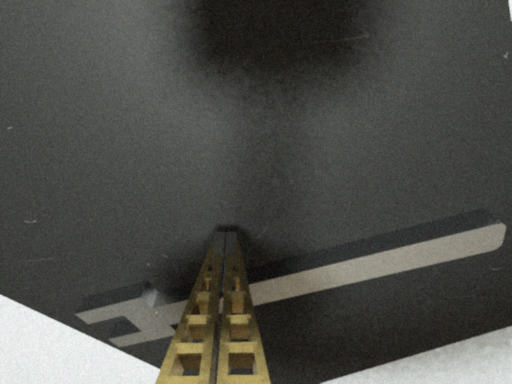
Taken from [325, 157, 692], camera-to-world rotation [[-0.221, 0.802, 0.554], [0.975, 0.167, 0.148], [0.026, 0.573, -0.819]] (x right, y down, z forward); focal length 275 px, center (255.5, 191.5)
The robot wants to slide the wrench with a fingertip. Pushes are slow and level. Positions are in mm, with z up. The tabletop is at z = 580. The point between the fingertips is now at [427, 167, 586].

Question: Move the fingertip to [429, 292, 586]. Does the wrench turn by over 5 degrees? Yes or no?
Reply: Yes

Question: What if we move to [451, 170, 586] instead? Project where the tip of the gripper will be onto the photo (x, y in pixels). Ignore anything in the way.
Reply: [224, 266]

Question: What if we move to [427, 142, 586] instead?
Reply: [177, 229]

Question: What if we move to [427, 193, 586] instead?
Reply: [274, 243]
